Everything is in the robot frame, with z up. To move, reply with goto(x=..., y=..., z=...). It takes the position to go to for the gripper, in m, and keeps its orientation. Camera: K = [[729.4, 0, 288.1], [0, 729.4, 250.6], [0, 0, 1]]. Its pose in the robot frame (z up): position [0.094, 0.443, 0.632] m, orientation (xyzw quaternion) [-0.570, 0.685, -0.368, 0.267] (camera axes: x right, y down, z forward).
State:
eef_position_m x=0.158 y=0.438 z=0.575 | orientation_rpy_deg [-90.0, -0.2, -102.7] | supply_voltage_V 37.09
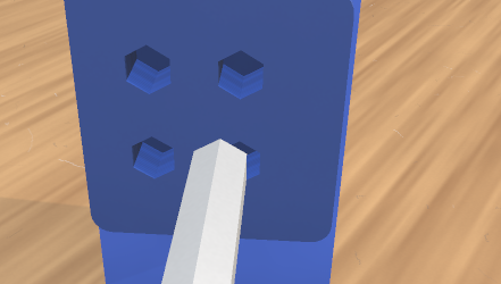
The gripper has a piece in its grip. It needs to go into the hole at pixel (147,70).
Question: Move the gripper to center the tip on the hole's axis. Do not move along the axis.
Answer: goto(x=0.162, y=0.454, z=0.577)
